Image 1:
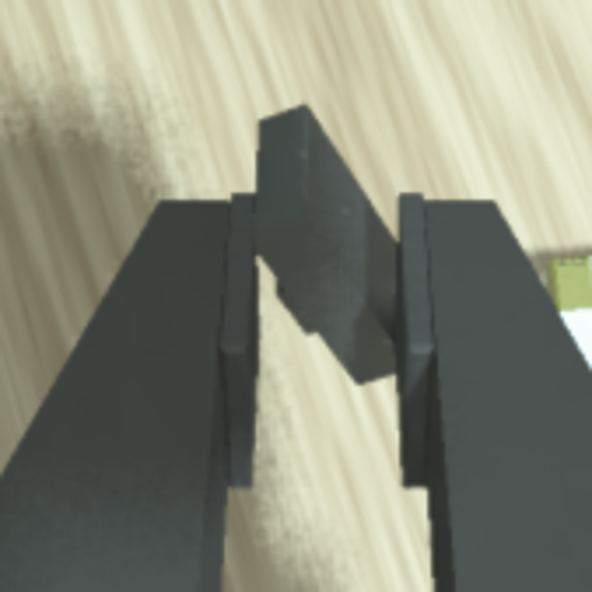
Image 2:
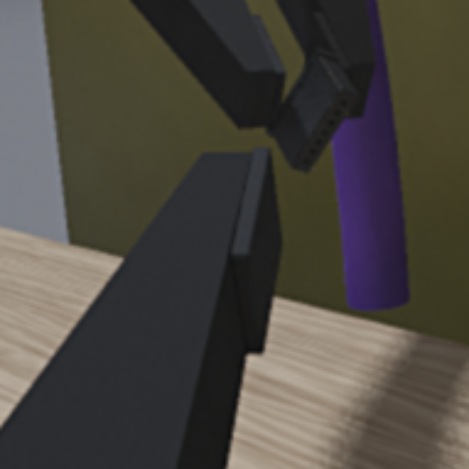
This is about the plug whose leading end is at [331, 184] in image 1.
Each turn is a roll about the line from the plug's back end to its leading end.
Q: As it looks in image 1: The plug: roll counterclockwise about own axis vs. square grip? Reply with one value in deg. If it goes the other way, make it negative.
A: +26

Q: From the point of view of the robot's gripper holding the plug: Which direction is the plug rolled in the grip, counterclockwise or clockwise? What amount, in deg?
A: 26° counterclockwise

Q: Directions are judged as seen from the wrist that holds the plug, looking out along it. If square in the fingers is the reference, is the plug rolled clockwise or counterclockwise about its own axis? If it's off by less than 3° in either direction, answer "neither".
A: counterclockwise

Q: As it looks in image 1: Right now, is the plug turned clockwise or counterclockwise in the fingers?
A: counterclockwise
